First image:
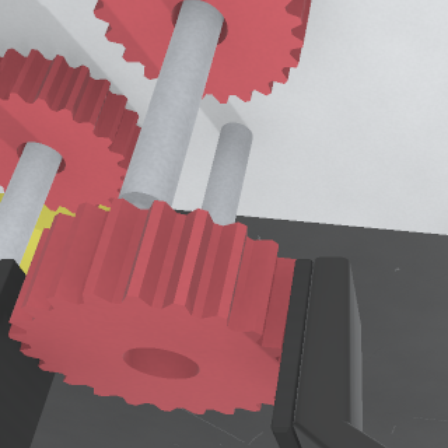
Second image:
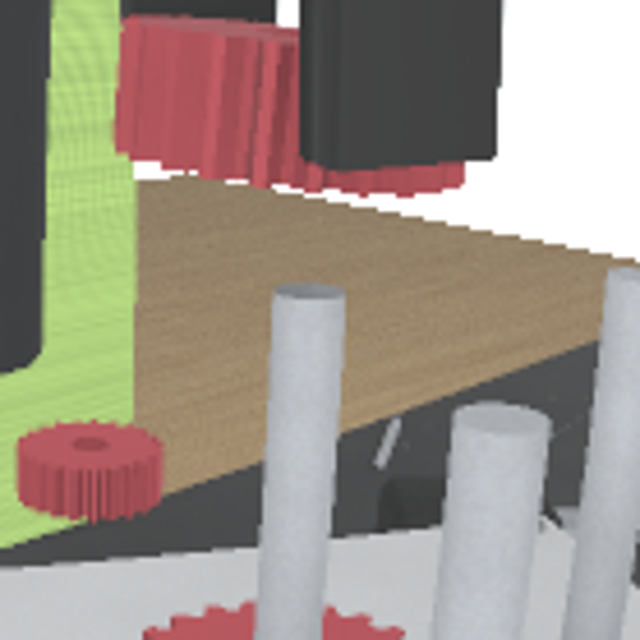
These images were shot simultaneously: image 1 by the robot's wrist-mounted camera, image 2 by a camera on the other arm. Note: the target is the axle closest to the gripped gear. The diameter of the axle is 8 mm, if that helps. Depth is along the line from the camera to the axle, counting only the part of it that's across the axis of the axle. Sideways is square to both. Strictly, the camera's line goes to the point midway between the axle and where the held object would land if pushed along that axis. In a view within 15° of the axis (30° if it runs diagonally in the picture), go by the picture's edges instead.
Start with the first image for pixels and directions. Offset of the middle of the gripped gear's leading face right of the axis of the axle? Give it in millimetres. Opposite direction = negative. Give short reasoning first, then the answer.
Leading end at (183, 279), axle at (143, 208)
Gap along the axis ≈ 12.7 mm
Pushed straight on, it lands at (199, 215)
Its miss has a component of 55.4 px right
Scale that way ≈ 6.64 px/mm
Offset = 55.4 / 6.64 = 8.3 mm
So: +8.3

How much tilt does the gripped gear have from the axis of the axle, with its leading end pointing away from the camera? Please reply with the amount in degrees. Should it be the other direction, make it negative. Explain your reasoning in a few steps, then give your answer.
Leading end at (183, 279)
10 mm back along its center line: (168, 336)
If it were straight, that would be at (169, 334)
The difference has a component of 2.4 px away from the camera
At about 3.27 px/mm, that's 2.4 / 3.27 = 0.7 mm
Its tail end leans asin(0.7 / 10) = 4° that way, so its leading end points towards the camera
So: -4
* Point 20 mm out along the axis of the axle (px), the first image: (111, 313)
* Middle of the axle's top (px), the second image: (309, 291)
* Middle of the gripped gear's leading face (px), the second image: (288, 162)
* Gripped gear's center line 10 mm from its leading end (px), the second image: (297, 73)
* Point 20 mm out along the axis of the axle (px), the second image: (317, 106)
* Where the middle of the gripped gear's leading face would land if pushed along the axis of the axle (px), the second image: (284, 273)

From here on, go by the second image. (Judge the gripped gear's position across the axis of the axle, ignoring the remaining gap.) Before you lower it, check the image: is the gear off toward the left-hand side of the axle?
Yes

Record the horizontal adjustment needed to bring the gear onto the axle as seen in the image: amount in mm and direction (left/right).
2.9 mm right
